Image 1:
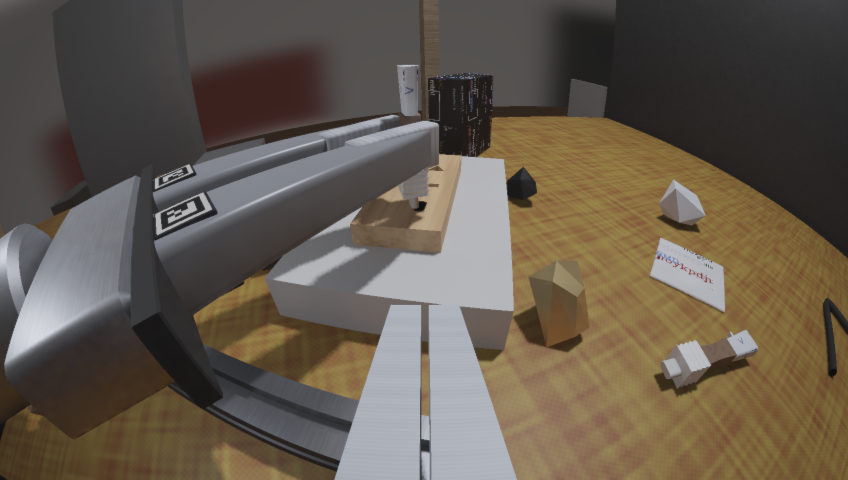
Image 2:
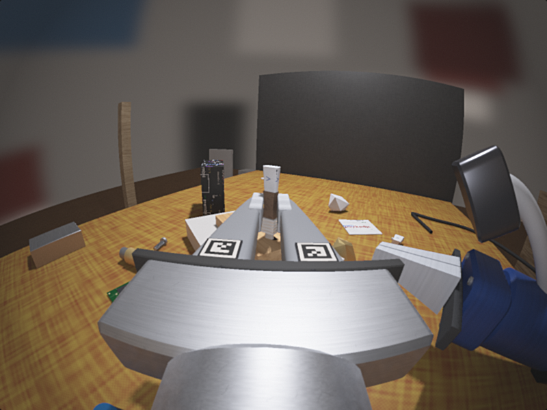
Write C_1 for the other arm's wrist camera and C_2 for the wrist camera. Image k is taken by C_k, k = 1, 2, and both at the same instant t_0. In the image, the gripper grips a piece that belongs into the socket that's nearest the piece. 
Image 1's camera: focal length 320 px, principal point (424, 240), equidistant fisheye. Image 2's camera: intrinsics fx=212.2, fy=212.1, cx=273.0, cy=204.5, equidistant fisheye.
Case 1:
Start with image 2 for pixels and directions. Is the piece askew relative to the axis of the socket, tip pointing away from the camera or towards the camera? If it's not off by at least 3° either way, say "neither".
neither

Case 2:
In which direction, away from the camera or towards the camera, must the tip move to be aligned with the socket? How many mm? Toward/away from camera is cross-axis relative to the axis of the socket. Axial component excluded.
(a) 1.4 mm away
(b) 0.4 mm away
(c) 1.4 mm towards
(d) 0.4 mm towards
a

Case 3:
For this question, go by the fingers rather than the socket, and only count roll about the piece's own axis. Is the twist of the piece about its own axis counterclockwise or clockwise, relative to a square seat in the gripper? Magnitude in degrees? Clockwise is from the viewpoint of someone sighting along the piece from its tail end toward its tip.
clockwise, 31°

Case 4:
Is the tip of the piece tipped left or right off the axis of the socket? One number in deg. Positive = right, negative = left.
0

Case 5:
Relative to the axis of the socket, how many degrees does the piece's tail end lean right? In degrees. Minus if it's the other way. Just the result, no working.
0

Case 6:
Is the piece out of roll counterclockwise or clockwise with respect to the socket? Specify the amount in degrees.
counterclockwise, 25°

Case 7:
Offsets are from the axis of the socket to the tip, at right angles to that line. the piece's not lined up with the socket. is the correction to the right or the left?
to the right

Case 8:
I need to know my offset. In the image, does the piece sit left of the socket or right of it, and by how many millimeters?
Left of it, 3.1 mm
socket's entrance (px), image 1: (420, 206)
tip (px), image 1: (413, 204)
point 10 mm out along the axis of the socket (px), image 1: (419, 187)
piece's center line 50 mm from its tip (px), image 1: (408, 101)
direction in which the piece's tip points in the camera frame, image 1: [0.03, 0.83, 0.56]
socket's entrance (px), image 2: (272, 237)
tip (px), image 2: (269, 238)
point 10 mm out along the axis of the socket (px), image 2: (273, 227)
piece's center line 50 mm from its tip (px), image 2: (271, 185)
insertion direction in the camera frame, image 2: [-0.04, 0.95, 0.32]
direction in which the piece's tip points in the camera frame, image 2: [-0.04, 0.95, 0.32]
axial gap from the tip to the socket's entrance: 0.2 mm
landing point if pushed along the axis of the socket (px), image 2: (269, 238)
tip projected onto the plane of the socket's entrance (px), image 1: (413, 204)
